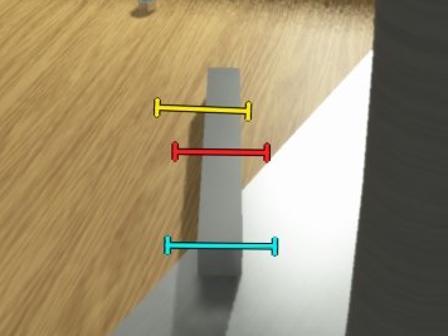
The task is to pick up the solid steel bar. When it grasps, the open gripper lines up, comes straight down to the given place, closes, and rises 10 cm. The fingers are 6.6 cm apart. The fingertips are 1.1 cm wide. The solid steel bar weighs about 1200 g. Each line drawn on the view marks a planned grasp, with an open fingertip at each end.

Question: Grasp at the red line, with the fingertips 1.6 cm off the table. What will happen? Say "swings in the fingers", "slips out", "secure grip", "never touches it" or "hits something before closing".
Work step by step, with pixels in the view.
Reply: Open fingertips: [175, 151] and [267, 152]
Way in: clear.
The fingers overlap it by 1.0 cm from their tips.
Width at the pads: 2.6 cm
Once gripped, the pads press on it head-on.
Weight: about 1200 g
Center of mass: [222, 154], 0.1 cm horizontally from the middle of where it's gripped
The pads can hold that.
Answer: secure grip
